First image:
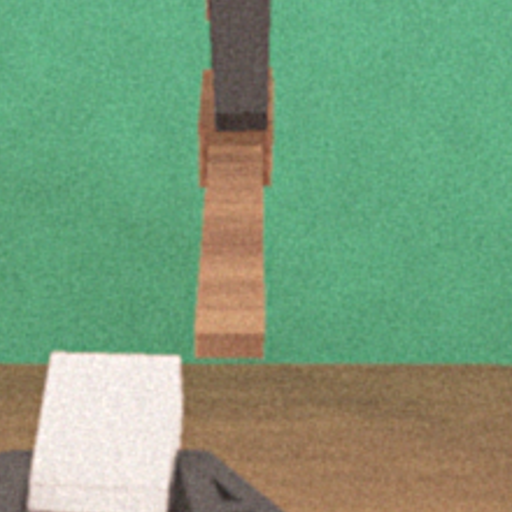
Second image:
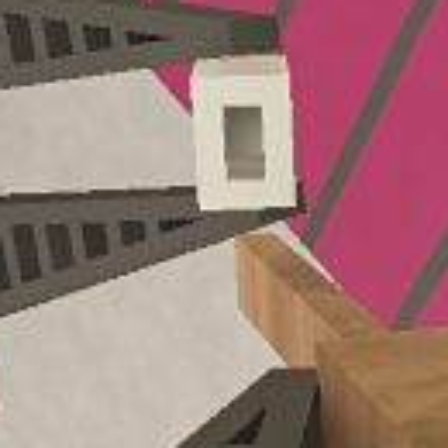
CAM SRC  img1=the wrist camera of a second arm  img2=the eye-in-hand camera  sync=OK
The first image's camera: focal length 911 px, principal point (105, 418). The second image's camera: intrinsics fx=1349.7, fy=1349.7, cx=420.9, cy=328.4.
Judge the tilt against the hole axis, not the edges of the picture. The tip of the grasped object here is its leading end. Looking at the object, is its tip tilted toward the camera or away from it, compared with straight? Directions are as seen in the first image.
toward

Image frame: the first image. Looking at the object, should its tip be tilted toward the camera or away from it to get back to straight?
away

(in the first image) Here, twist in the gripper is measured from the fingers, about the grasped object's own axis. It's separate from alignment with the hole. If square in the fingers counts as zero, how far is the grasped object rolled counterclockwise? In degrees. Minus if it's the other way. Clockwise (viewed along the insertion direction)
0

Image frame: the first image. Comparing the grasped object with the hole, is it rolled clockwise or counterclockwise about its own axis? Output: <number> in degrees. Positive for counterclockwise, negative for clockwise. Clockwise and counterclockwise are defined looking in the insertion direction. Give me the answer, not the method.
-1

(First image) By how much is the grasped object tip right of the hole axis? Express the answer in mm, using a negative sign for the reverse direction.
15.1

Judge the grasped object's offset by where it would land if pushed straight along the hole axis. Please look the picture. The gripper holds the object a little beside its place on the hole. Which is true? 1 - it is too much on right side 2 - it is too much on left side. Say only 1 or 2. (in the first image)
1

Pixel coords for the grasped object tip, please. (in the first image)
(229, 346)

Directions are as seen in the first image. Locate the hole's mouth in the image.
(119, 381)

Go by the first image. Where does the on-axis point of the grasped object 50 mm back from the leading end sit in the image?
(235, 168)

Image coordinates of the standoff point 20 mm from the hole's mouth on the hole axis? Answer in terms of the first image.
(132, 273)

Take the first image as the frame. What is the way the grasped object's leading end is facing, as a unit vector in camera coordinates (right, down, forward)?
[-0.12, 0.71, -0.70]

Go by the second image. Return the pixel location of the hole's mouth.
(243, 143)

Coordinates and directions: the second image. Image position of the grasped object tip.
(254, 269)

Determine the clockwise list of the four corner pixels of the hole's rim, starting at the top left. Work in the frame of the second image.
(221, 105), (261, 104), (265, 180), (226, 181)

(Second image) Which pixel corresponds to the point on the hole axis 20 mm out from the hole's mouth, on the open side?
(242, 172)

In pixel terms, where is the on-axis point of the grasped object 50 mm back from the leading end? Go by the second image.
(373, 388)

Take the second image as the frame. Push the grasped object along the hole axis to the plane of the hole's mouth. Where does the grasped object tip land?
(254, 255)

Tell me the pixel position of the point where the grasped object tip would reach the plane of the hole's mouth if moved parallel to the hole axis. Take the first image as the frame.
(227, 387)
